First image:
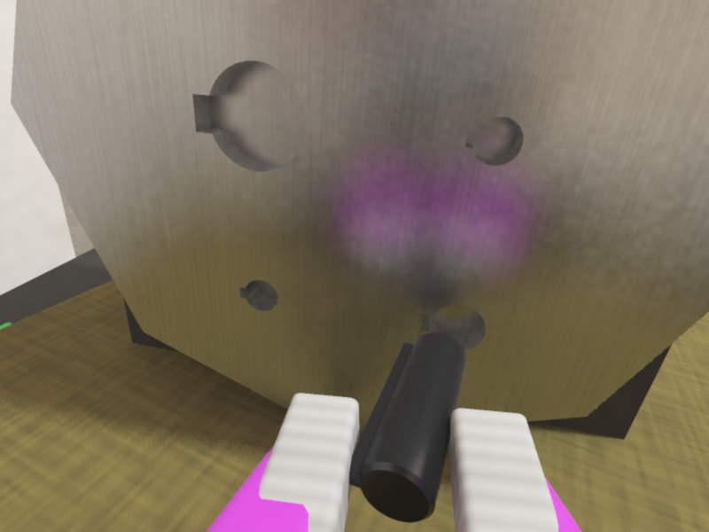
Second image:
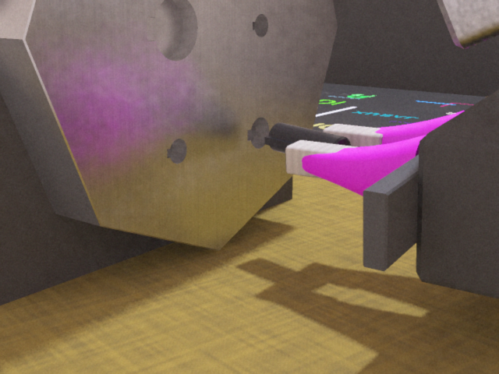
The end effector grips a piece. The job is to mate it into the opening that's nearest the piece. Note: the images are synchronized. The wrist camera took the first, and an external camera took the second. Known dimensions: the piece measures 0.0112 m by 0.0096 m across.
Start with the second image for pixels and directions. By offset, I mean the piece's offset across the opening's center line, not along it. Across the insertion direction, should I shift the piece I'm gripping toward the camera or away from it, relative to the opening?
I should shift it away from the camera.
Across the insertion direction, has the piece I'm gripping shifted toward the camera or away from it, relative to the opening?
It has shifted toward the camera.
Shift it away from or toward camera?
Away
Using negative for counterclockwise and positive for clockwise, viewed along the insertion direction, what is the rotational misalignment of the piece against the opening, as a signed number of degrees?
-5°
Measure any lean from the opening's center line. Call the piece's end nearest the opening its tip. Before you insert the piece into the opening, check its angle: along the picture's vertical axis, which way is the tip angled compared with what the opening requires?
Up
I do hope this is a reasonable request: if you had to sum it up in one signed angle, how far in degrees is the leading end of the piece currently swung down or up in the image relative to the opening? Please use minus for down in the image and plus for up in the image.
+4°
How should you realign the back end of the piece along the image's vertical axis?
Tilt it up
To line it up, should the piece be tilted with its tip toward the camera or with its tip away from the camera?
Tilt it 10° with its tip toward the camera.
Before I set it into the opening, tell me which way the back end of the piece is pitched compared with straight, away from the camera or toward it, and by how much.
Toward the camera by 10°
